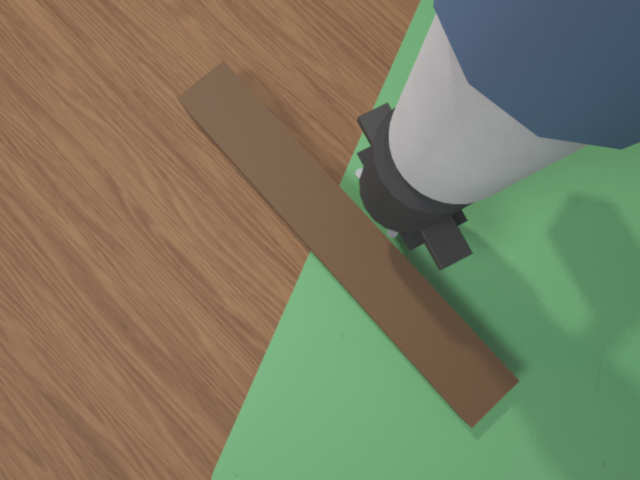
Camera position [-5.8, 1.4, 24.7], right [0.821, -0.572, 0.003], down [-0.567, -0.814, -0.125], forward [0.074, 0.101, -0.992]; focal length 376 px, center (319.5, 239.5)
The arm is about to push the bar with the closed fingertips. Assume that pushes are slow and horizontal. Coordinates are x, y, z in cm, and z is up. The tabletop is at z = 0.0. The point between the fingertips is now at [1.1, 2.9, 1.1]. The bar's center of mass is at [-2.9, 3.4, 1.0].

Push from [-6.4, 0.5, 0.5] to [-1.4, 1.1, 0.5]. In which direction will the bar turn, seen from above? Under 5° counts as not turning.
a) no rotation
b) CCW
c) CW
b
